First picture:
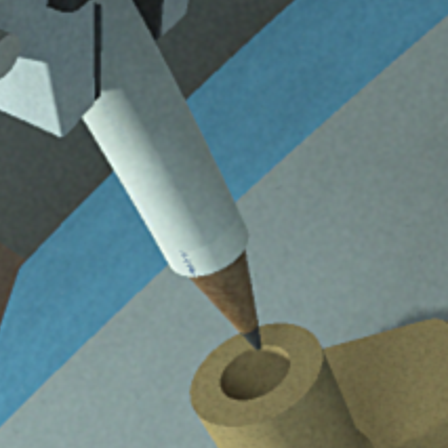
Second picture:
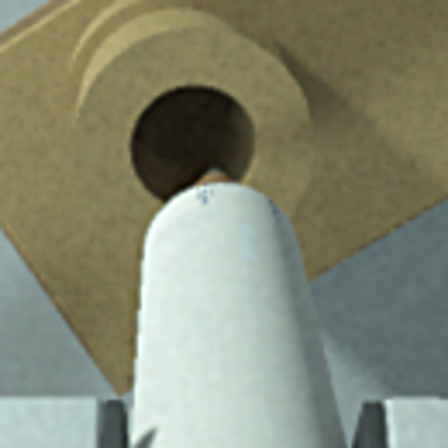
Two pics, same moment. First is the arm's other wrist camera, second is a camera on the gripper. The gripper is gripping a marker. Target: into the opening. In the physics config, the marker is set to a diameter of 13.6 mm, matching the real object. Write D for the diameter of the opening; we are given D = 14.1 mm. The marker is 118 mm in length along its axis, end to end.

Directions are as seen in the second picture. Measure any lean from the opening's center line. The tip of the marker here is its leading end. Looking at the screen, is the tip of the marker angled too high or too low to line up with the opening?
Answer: Too high
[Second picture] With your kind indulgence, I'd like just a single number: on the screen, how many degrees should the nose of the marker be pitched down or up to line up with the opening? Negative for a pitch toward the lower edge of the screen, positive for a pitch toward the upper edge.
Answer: -6°
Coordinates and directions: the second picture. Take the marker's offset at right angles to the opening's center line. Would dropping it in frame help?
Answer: No
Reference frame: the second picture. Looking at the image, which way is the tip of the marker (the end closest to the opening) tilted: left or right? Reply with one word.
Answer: right
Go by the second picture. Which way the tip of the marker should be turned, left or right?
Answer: It should be turned to the left.
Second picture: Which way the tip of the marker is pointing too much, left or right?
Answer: It points too much to the right.
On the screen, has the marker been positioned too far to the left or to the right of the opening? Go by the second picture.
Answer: It has been positioned too far to the right.
